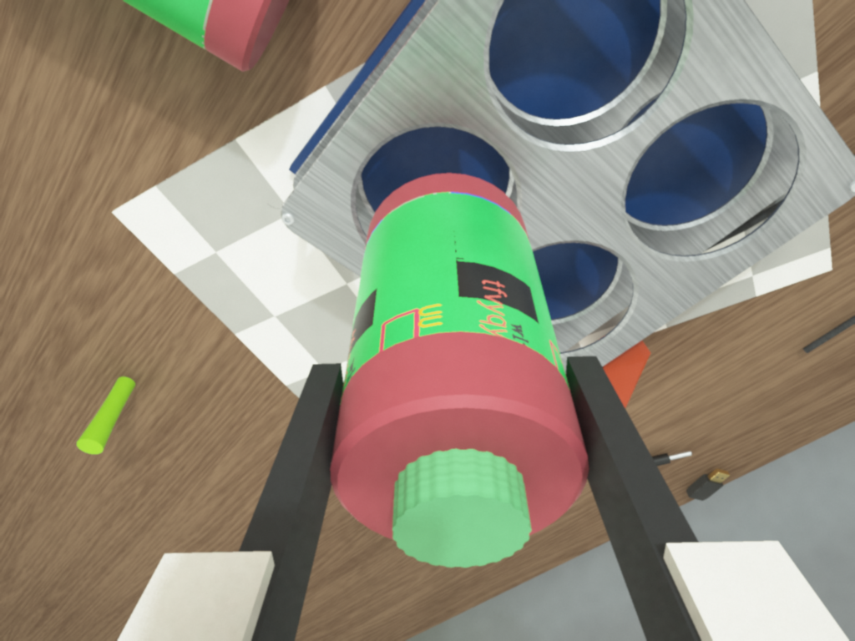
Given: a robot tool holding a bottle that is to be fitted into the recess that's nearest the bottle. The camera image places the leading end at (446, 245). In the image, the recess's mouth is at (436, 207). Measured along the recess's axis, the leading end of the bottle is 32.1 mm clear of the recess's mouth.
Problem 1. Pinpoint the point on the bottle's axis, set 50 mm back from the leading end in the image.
(450, 325)
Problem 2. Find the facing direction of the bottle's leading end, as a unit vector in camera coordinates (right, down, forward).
[0.00, -0.64, 0.77]
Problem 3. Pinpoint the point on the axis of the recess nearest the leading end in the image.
(437, 246)
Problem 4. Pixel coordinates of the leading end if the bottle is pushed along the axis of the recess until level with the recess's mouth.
(444, 206)
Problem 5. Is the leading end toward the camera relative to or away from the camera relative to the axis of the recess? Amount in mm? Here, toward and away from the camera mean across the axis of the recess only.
Toward, 0.2 mm
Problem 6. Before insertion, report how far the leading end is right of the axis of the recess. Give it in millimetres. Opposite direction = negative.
3.7
